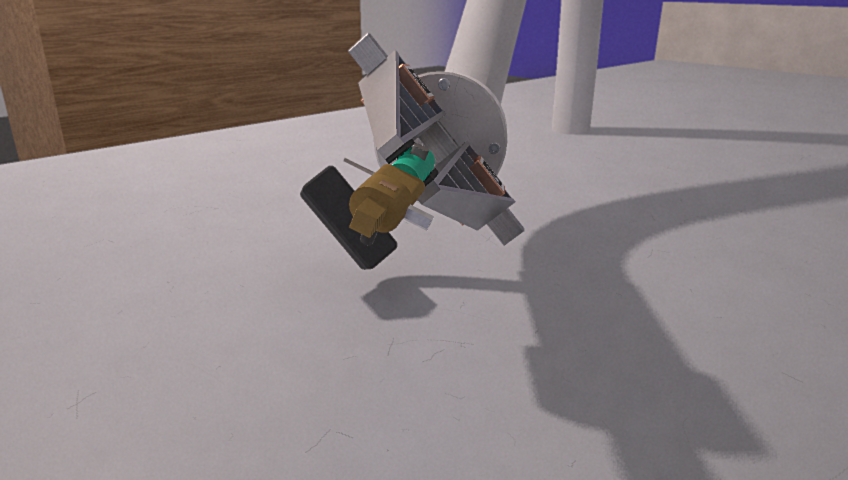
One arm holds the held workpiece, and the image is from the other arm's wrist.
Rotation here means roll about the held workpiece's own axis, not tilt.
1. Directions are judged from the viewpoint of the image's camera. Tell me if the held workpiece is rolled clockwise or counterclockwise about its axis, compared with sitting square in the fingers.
Counterclockwise
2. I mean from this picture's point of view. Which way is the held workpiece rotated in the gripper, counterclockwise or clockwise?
Counterclockwise
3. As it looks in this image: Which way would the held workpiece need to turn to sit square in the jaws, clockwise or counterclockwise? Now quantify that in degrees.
26° clockwise
